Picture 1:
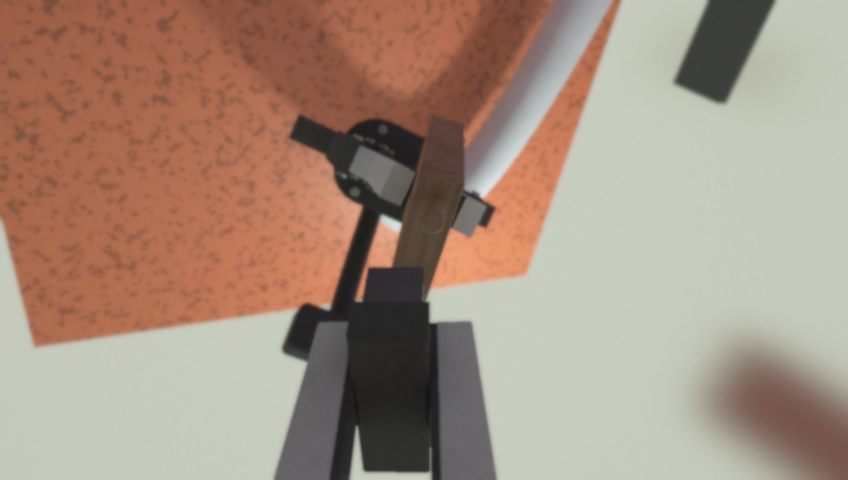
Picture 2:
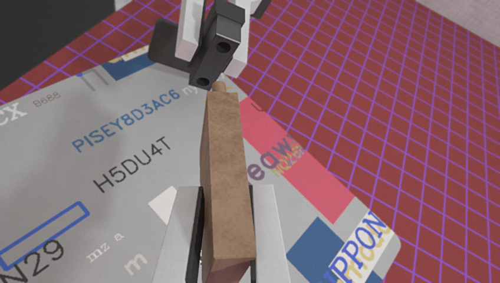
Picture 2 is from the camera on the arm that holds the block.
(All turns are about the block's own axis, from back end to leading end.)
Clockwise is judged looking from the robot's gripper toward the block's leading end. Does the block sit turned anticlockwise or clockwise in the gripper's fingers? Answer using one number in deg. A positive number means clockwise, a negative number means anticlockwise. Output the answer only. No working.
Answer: 11
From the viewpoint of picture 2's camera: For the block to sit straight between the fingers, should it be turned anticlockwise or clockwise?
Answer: Anticlockwise
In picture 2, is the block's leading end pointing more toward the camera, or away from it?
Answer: Away
